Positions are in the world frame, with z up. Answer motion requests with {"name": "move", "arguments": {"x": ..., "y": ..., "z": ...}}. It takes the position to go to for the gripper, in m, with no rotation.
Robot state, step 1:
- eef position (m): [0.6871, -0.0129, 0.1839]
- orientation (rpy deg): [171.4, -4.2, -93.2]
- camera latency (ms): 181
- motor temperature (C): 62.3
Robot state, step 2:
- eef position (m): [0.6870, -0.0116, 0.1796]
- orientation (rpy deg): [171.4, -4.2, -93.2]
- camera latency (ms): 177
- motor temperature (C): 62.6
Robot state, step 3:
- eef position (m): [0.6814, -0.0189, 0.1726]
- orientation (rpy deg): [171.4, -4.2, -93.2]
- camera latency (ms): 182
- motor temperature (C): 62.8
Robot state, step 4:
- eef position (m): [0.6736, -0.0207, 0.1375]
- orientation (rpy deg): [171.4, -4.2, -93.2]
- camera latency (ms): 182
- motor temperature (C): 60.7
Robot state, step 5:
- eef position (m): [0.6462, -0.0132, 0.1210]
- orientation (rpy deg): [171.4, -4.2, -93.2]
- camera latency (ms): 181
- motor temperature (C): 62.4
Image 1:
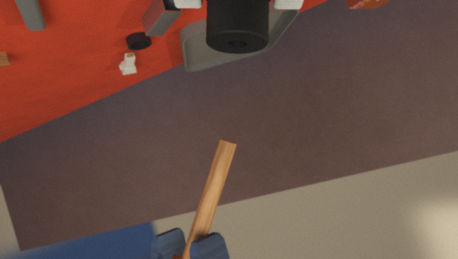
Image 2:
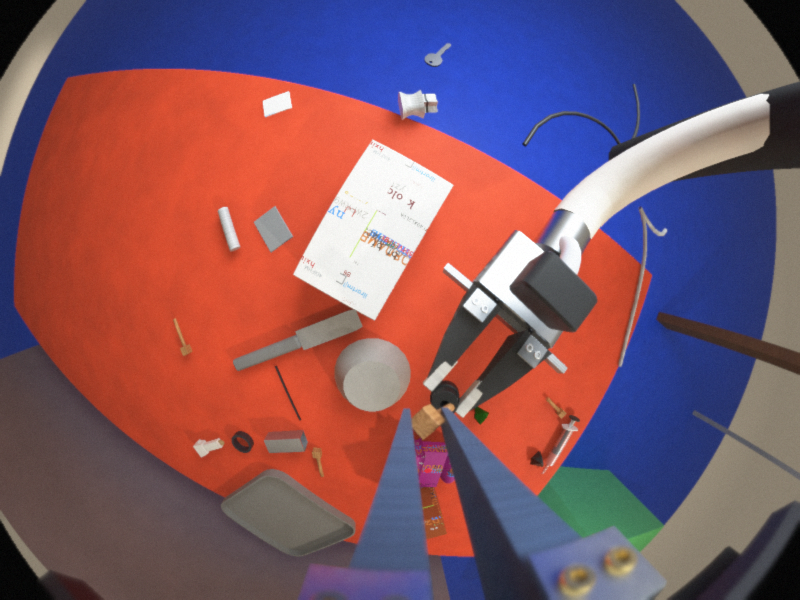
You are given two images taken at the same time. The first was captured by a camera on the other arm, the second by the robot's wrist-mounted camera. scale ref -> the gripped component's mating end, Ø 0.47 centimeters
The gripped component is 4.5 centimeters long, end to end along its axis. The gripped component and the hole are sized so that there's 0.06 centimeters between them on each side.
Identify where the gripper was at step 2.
[0.6870, -0.0116, 0.1796]
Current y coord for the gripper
-0.0132 m
